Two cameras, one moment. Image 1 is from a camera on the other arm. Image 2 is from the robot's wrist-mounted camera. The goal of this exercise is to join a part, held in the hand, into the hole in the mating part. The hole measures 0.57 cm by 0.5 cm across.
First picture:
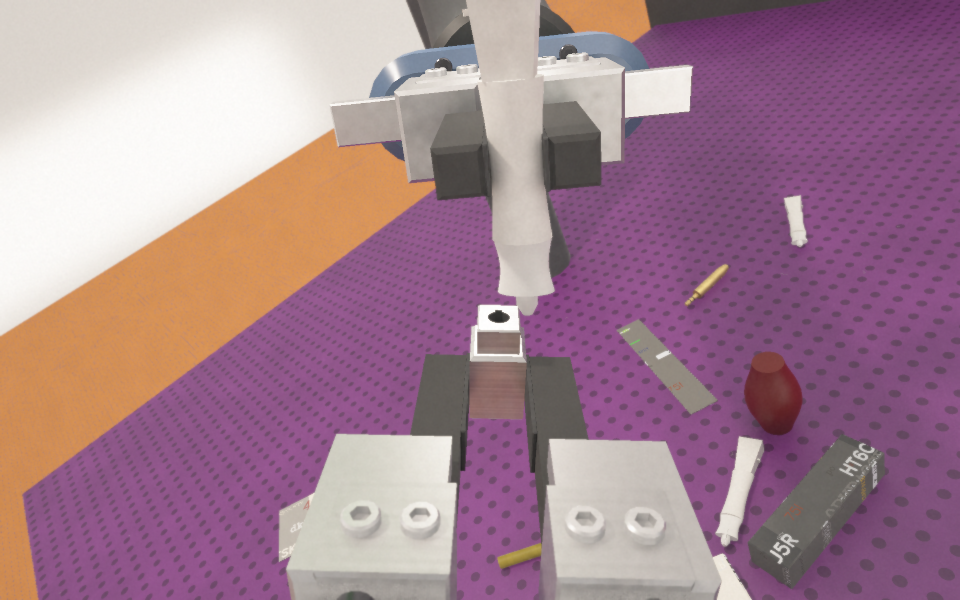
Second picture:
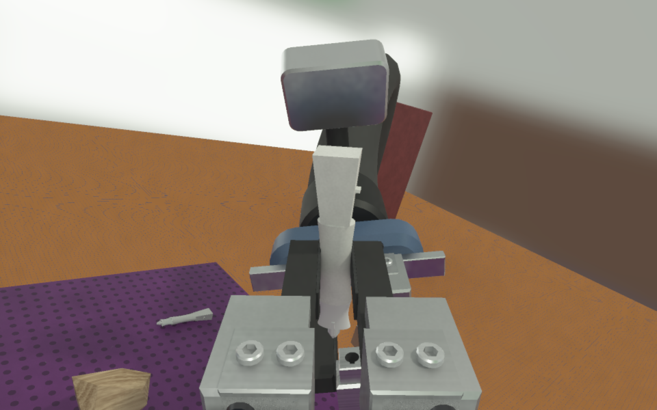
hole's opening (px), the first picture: (498, 317)
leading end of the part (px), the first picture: (527, 313)
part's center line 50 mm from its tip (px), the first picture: (508, 53)
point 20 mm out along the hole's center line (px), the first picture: (501, 233)
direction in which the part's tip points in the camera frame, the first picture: [0.10, 0.89, 0.44]
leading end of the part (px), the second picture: (333, 335)
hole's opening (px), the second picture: (352, 357)
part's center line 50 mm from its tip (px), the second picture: (336, 209)
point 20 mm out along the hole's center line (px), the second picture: (347, 309)
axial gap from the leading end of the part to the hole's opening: 4.9 mm
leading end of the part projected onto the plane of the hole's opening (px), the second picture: (335, 346)
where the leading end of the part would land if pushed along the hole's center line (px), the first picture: (526, 333)

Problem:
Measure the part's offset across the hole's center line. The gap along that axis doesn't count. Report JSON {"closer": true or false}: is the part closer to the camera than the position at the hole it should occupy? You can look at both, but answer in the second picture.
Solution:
{"closer": false}

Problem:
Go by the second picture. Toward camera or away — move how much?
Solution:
6.3 mm toward the camera.

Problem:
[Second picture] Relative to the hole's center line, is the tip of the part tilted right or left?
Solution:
left

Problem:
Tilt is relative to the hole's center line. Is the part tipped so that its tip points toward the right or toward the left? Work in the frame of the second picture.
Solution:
Its tip points toward the left.

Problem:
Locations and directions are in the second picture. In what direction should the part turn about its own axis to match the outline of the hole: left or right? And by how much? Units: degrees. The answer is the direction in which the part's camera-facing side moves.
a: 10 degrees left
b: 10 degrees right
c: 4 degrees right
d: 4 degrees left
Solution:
b

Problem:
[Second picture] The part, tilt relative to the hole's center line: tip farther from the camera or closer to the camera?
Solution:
farther
